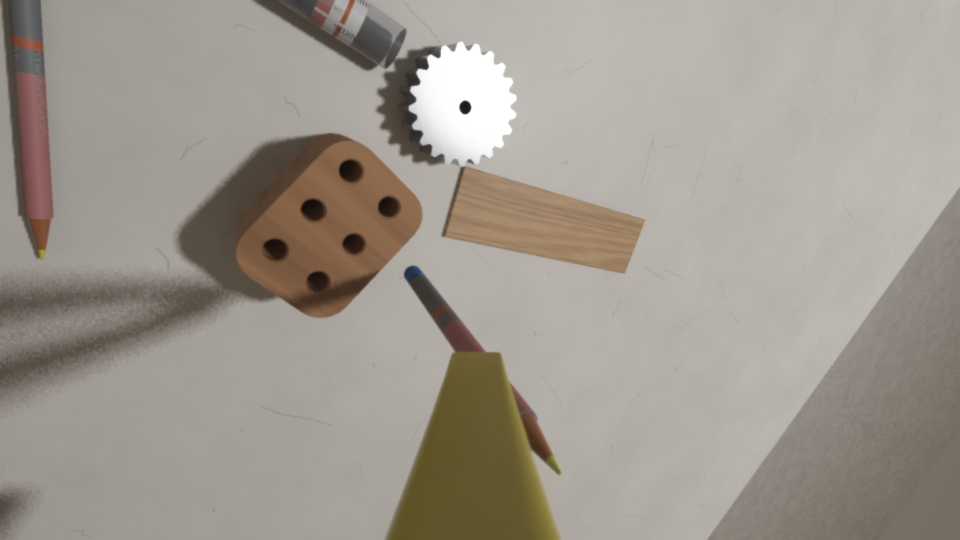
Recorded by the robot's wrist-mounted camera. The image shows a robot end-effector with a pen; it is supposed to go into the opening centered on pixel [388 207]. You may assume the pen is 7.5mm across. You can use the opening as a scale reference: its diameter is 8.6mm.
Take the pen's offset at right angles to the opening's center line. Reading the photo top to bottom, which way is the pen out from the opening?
Toward the bottom

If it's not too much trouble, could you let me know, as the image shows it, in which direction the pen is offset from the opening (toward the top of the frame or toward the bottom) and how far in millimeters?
Toward the bottom of the frame, 28.5 mm

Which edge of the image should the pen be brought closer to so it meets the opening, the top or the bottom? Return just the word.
top

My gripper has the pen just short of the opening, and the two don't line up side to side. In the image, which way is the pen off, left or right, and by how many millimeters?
Right, 7.1 mm

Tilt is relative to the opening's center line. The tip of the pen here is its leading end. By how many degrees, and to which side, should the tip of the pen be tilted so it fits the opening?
3° to the left

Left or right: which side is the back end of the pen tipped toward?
Left
